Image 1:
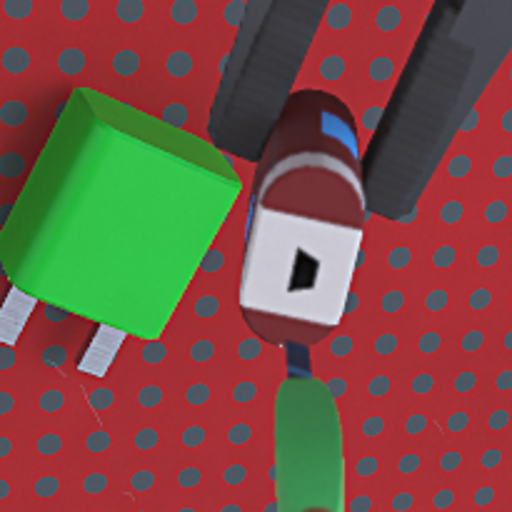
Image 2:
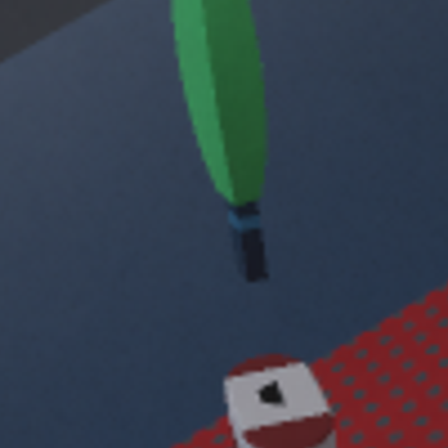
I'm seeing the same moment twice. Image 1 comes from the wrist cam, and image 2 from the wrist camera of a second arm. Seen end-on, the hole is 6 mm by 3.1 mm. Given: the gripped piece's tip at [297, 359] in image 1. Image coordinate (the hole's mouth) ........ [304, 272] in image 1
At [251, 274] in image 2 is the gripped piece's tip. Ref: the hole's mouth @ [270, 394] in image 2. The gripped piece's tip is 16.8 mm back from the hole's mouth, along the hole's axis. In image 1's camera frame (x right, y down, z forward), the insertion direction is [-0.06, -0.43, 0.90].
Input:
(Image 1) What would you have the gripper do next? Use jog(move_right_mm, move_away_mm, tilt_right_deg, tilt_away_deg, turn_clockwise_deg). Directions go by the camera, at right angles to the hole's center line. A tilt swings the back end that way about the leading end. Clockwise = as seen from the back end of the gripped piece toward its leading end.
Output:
jog(0.7, -4.4, -2, -1, 14)
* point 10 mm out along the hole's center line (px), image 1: [304, 301]
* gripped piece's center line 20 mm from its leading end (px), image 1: [305, 434]
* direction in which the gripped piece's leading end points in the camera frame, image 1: [-0.10, -0.43, 0.90]
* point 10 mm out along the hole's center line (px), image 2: [264, 334]
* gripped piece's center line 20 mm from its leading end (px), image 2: [230, 136]
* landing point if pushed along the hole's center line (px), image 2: [261, 377]
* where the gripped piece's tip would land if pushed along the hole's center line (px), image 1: [298, 306]

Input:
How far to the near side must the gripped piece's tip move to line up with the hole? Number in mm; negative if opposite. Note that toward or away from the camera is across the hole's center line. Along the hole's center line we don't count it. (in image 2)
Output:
4

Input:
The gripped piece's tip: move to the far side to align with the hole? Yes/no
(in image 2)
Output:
no
